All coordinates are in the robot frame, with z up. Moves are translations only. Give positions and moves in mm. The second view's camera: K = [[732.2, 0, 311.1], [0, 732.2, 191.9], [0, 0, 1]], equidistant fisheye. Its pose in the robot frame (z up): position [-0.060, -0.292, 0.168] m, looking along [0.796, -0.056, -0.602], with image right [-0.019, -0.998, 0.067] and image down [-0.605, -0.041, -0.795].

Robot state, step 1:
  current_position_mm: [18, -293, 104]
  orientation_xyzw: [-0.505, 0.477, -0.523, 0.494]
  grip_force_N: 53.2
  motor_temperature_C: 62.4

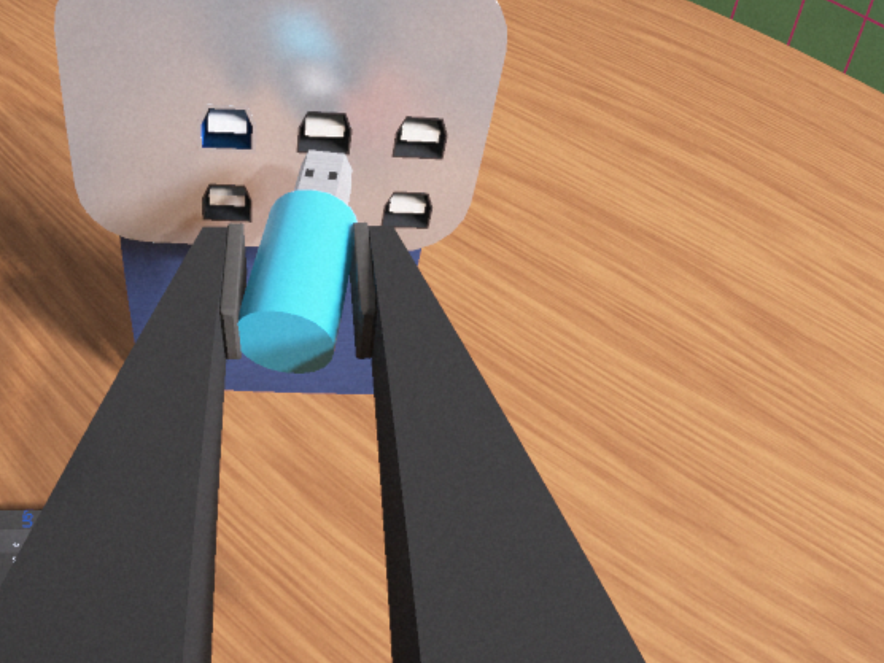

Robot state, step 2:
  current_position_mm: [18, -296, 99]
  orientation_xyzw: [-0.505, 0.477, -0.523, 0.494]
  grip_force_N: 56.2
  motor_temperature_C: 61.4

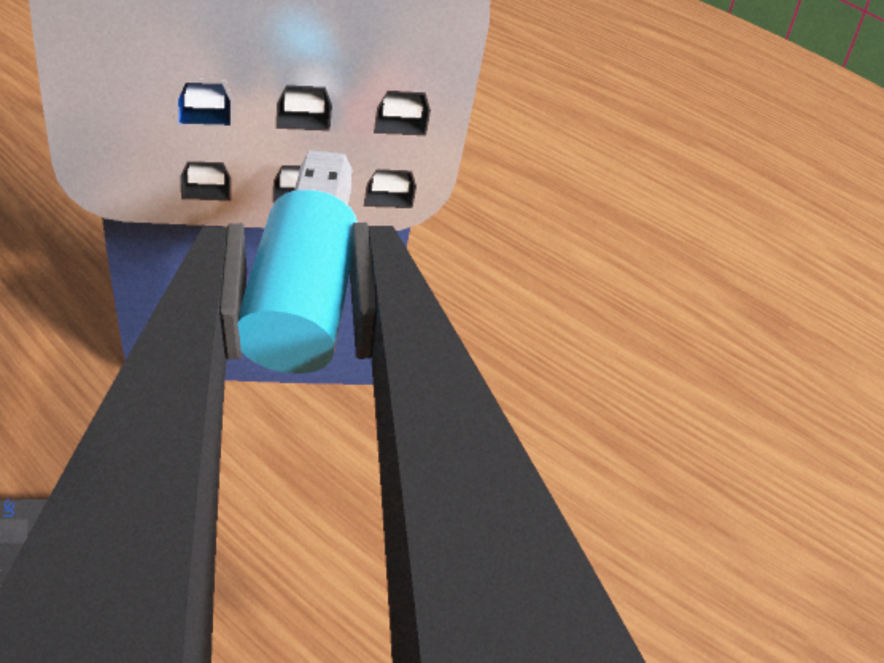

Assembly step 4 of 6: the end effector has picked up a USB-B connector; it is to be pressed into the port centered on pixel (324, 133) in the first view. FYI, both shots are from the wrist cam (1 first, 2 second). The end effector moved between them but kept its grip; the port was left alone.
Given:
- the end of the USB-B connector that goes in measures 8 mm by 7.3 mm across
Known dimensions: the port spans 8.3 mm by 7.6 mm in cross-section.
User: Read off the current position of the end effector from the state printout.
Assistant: [18, -296, 99]
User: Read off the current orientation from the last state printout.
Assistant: [-0.505, 0.477, -0.523, 0.494]
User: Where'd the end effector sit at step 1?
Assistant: [18, -293, 104]
